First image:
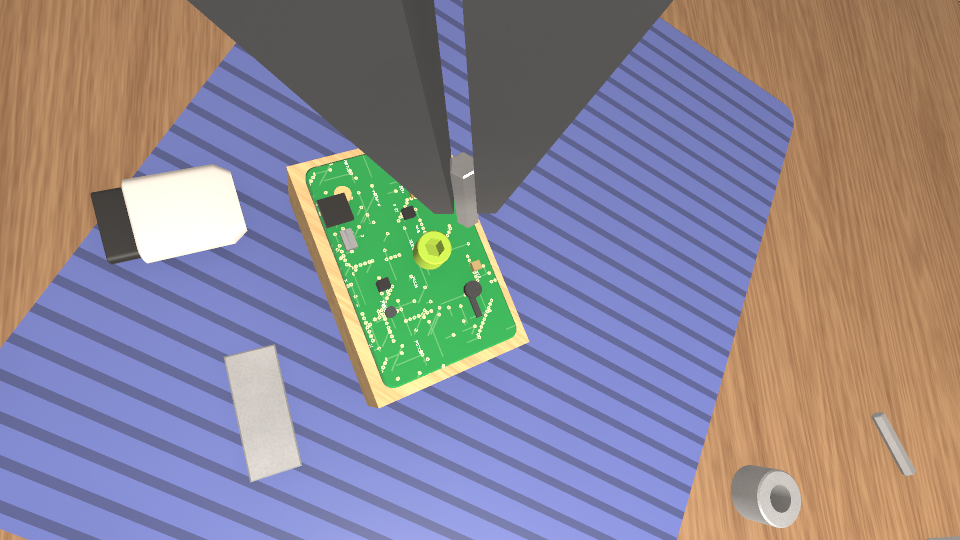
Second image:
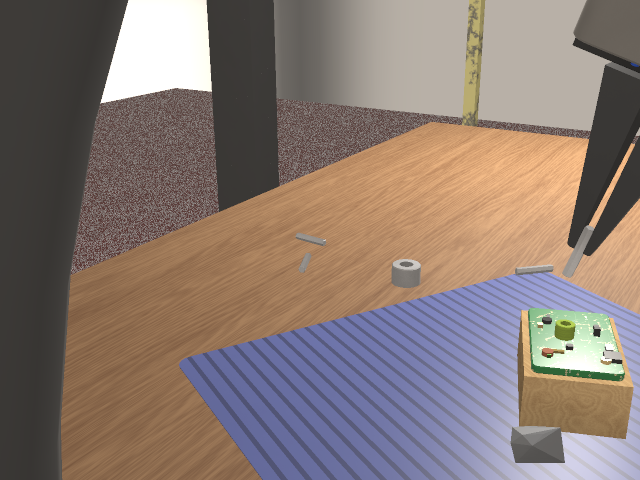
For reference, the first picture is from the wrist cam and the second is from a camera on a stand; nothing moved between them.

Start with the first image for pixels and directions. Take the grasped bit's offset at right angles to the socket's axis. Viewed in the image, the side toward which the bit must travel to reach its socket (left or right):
Left

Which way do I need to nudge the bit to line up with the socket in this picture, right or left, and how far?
Left, 2.5 mm

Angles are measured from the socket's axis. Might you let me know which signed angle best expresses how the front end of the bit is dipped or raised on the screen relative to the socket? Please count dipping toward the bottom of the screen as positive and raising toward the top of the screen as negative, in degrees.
+2°

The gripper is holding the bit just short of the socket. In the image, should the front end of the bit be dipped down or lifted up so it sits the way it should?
up

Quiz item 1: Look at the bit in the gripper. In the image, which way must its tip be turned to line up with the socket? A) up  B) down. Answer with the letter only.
A

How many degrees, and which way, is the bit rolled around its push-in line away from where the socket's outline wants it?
23° clockwise.

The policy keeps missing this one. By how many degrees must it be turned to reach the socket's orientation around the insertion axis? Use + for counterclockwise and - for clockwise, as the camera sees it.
23°

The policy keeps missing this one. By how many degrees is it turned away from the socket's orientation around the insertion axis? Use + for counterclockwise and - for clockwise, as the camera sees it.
-23°

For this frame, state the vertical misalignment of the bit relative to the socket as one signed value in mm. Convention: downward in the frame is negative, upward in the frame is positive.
+0.7 mm

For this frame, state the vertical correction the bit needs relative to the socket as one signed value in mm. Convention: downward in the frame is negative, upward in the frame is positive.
-0.7 mm

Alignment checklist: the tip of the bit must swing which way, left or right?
left

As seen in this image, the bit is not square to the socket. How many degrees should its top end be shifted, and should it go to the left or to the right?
18 degrees, to the right

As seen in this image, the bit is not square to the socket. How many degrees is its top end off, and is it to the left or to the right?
18 degrees, to the left
